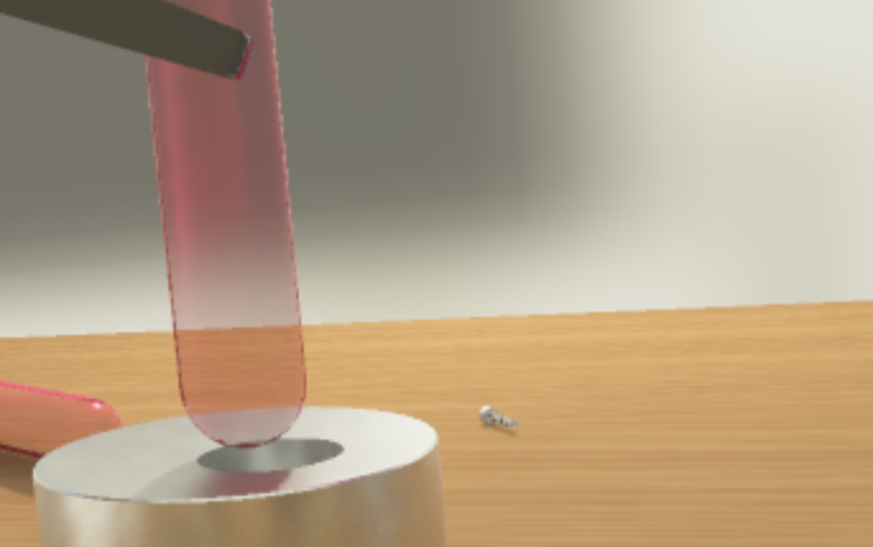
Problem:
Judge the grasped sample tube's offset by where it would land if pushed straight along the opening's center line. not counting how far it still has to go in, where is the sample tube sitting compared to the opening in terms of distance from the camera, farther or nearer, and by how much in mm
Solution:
farther, 3.3 mm
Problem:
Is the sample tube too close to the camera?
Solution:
No.
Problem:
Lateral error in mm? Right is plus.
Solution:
-3.7 mm
